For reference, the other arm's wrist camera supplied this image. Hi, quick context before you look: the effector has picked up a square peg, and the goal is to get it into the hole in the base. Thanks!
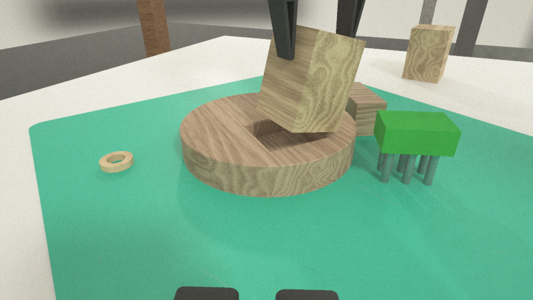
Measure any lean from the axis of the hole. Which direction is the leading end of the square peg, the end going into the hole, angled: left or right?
left

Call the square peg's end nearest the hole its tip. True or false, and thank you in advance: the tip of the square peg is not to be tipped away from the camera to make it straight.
False

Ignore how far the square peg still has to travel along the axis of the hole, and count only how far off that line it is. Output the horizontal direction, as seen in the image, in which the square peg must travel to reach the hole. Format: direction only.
left

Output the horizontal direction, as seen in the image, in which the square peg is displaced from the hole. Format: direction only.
right
